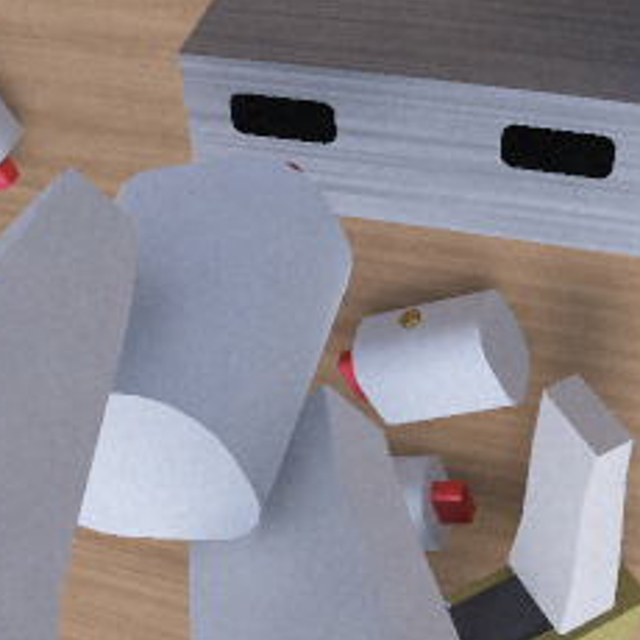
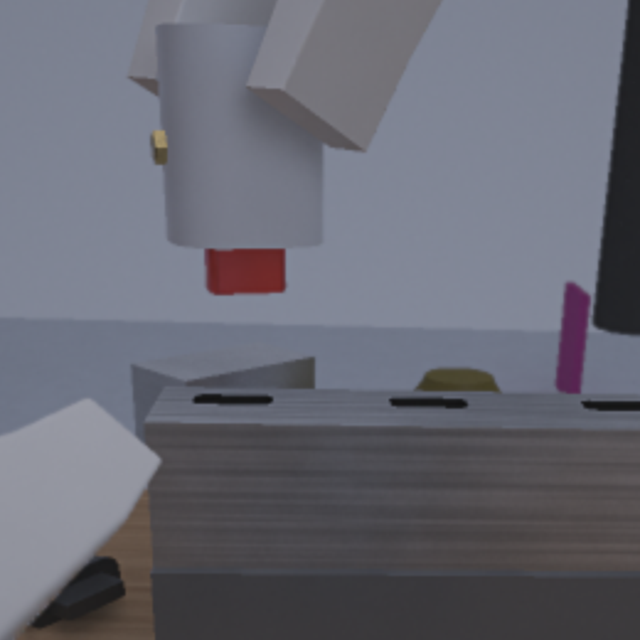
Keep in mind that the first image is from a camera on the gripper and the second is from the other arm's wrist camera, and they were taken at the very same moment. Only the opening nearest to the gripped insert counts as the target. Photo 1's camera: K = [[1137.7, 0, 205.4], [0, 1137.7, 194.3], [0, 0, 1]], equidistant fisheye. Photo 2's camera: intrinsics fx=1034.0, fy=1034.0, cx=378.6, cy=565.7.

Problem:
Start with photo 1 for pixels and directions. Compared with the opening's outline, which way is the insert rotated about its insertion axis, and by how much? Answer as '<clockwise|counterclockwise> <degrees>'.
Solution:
counterclockwise 19
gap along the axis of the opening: 19 mm
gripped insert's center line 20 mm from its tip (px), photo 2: (243, 173)
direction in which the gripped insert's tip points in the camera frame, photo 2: [-0.03, 0.91, 0.41]
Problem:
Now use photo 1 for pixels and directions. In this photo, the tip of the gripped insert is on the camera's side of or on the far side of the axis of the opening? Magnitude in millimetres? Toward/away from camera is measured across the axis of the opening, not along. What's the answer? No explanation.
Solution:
5 mm to the camera's side
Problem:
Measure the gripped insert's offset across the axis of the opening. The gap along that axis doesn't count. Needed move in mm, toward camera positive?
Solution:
-5 mm
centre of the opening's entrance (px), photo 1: (282, 118)
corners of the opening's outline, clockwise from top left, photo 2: (195, 394), (273, 395), (271, 405), (190, 403)
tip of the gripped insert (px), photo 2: (246, 291)
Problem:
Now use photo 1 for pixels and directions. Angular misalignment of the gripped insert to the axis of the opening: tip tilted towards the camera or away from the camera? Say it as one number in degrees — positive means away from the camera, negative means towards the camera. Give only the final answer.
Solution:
0
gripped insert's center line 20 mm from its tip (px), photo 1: (198, 307)
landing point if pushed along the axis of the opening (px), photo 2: (248, 394)
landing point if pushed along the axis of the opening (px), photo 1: (299, 96)
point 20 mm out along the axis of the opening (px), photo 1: (235, 215)
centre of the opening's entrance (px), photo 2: (233, 399)
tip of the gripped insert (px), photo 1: (255, 188)
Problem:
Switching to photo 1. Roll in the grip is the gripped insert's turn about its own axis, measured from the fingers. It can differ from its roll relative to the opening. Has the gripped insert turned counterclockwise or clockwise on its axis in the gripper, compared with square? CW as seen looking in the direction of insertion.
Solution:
clockwise
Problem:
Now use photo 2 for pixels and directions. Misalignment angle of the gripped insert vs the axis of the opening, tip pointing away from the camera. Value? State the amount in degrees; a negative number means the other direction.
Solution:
0
